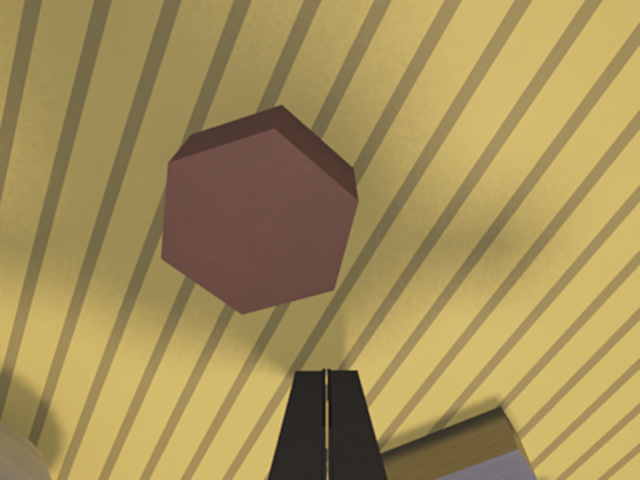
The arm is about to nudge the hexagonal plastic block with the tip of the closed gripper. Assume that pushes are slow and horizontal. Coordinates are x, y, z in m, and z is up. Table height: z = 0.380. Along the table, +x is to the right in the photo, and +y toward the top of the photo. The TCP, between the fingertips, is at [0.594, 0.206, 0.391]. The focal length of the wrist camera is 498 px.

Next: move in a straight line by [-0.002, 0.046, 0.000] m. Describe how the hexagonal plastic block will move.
It slides, and turns counterclockwise by about 30° (seen from above).

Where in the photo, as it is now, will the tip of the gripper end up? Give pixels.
[319, 215]

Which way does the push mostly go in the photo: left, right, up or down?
up

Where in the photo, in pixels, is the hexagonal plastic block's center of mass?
[261, 211]

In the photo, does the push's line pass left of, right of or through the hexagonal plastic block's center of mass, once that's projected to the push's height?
Right of it

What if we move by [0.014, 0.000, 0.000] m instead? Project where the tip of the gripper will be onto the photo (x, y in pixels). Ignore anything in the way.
[388, 395]

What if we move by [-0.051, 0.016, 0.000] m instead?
[93, 339]

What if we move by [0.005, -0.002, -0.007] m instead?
[345, 380]
